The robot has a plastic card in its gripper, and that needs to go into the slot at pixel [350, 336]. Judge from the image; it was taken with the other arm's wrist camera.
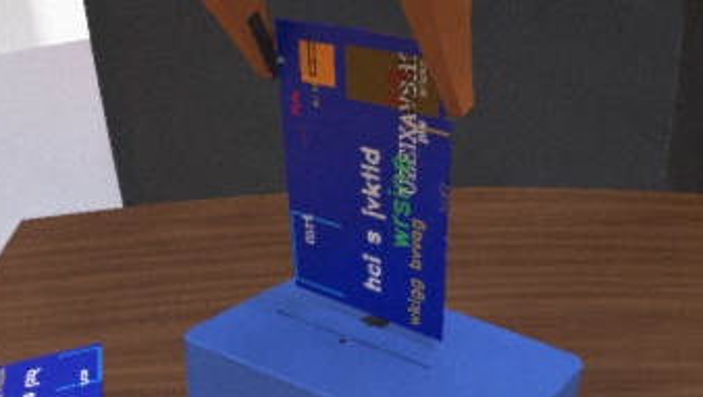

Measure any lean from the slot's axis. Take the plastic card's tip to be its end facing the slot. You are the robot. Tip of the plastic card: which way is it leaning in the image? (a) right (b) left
a

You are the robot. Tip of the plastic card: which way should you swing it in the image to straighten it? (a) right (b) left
b

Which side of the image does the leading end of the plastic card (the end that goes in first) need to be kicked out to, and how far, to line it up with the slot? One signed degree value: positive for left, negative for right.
5°

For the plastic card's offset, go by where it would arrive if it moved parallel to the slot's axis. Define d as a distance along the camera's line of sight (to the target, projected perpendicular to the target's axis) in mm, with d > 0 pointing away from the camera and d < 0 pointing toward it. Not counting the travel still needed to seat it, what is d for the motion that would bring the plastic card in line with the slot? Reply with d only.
-6.6

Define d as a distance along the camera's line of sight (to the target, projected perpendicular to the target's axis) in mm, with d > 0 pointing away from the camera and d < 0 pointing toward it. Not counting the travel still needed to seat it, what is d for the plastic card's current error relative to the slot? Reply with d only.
6.6

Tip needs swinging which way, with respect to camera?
Toward the camera.

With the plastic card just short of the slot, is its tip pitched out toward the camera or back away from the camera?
Back away from the camera

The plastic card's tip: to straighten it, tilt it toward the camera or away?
Toward, by 8°.

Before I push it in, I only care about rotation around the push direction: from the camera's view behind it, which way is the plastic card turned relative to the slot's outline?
Clockwise

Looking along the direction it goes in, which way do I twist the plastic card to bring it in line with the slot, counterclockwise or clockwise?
Twist it 2° counterclockwise.

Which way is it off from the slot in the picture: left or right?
Right

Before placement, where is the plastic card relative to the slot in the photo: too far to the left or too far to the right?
It's too far to the right.

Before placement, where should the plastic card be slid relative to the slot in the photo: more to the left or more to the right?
It should be slid more to the left.
